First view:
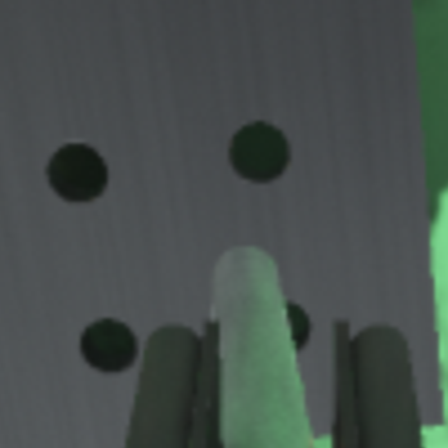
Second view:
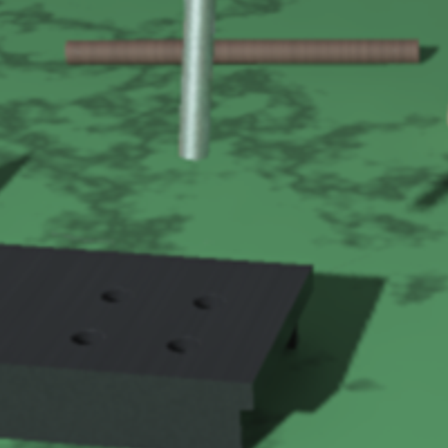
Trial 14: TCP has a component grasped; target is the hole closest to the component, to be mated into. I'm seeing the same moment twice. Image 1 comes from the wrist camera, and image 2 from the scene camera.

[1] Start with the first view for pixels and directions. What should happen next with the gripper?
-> Swing the component's back end 5° to the left and 4° toward the bottom of the picture, pivoting on its tip. Move the component 3.5 mm toward the top of the picture. Then slide it straight in.
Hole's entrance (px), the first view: (259, 152)
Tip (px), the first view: (245, 278)
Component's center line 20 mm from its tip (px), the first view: (252, 337)
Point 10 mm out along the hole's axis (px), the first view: (255, 174)
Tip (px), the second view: (193, 154)
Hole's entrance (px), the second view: (208, 301)
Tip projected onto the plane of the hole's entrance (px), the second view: (203, 308)
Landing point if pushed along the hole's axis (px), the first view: (260, 183)
